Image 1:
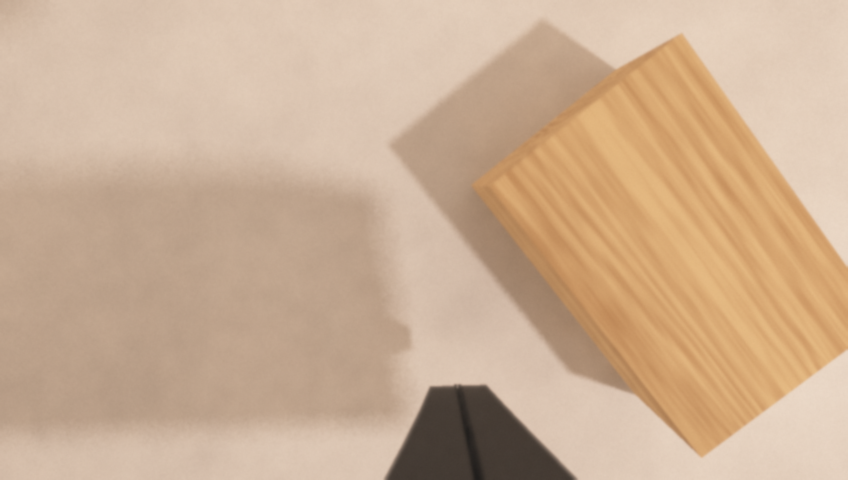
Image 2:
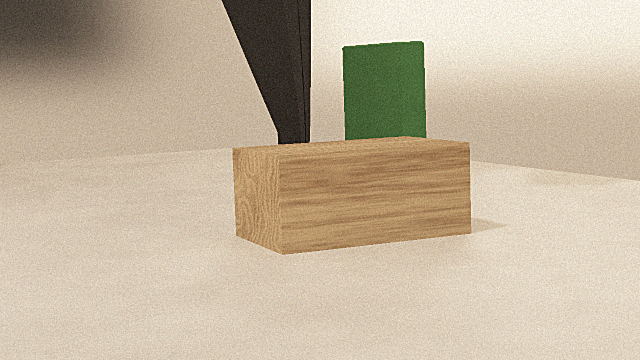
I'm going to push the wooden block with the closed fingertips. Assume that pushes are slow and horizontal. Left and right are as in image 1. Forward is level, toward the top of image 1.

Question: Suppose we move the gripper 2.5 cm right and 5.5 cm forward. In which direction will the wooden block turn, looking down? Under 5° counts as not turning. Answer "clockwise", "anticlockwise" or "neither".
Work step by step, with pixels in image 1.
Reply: The push goes from (457, 393) to (565, 166).
In image 1, it goes mostly up.
The center of mass is at (654, 245). Projected to the push's height, it's at (671, 249).
The push's line passes left of the center of mass.
Pushing up, left of the center of mass, turns it clockwise.
Answer: clockwise
